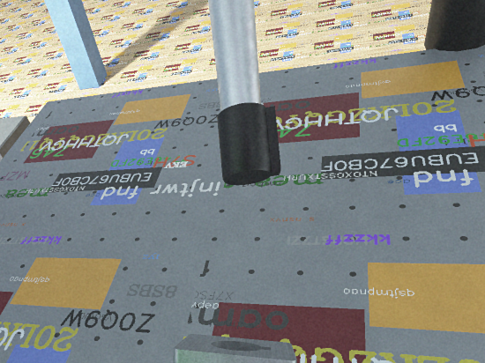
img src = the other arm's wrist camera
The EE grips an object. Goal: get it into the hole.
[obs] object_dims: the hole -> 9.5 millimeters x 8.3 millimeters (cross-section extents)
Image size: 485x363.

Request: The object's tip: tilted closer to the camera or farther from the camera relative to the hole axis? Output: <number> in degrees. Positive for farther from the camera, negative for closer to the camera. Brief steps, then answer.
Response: If it were straight, the object would be seen about 101° from end-on
It's seen about 106° from end-on
Its back end leans 106 - 101 = 5° farther from the camera, so its tip points closer to the camera
Final answer: -5
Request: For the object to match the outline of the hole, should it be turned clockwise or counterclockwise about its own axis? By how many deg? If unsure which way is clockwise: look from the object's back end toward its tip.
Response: Clockwise, 1 degree
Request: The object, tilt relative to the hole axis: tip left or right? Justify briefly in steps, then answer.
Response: Tip at [247, 178]
20 mm back along its center line: [236, 58]
If it were straight, that would be at [255, 49]
The difference has a component of 19.4 px left
At about 6.32 px/mm, that's 19.4 / 6.32 = 3.1 mm
Its back end leans asin(3.1 / 20) = 9° that way, so its tip points right
Final answer: Right
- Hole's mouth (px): [236, 345]
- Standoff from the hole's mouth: 27.1 mm
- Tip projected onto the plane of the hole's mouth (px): [236, 343]
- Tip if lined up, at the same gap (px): [247, 176]
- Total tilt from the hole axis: 10 degrees
